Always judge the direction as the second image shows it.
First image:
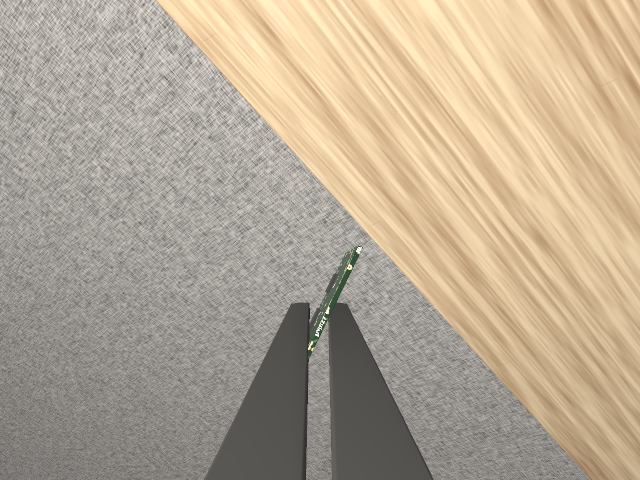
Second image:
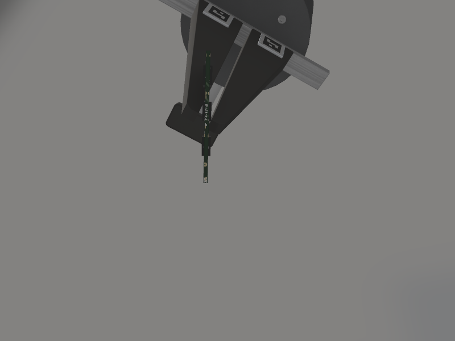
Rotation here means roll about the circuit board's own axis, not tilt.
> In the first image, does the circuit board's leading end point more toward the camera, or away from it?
Away
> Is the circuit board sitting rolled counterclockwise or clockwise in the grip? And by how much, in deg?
26 degrees counterclockwise
